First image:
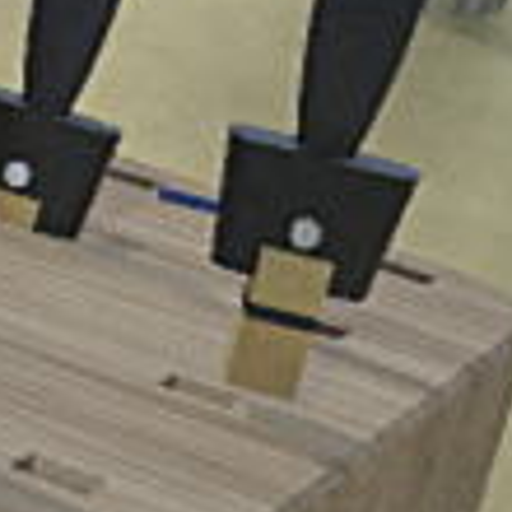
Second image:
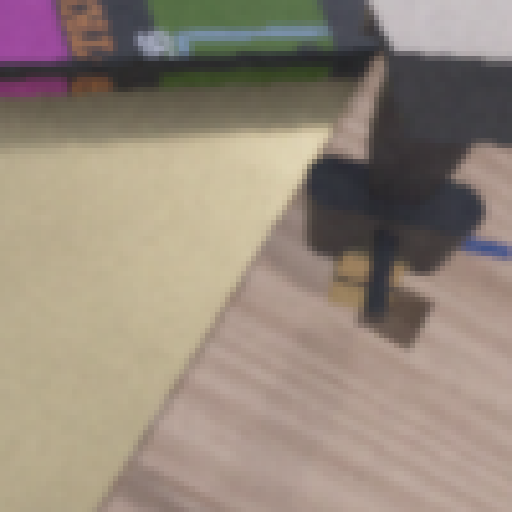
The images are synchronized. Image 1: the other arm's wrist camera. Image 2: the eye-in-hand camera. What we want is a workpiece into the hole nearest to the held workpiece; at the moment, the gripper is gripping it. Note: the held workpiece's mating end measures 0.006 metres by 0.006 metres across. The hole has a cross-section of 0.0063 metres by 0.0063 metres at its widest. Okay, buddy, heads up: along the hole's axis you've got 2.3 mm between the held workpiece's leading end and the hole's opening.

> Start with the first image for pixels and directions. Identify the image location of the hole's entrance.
(201, 389)
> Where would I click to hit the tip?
(257, 382)
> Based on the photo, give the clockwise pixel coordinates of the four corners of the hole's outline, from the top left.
(157, 383), (178, 371), (245, 395), (224, 407)
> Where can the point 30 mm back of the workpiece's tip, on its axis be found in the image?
(353, 53)
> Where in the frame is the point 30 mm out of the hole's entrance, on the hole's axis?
(298, 61)
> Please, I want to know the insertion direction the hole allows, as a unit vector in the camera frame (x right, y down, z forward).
[-0.25, 0.94, 0.23]
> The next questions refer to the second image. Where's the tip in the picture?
(359, 283)
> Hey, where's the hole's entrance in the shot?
(395, 312)
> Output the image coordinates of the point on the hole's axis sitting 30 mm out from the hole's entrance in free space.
(449, 201)
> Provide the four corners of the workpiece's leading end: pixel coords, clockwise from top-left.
(335, 251), (392, 262), (384, 315), (326, 304)
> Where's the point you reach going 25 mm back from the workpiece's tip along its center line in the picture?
(403, 176)
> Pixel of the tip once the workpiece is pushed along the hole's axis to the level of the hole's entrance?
(357, 290)
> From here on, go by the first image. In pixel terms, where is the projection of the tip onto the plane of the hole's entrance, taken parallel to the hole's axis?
(250, 407)
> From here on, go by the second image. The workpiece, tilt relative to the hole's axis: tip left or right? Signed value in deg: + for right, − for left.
0
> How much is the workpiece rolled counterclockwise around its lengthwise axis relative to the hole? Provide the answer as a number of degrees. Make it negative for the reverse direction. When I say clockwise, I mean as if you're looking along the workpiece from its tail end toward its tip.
+19
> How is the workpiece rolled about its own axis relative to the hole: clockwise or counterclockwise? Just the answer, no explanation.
counterclockwise
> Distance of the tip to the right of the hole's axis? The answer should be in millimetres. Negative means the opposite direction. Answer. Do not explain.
-4.5
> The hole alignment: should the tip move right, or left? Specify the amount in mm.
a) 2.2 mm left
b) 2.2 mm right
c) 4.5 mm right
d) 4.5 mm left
c
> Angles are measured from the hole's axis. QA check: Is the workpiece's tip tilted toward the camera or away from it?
The tip is tilted 3° toward the camera.
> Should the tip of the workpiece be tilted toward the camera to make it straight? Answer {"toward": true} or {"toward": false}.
{"toward": false}
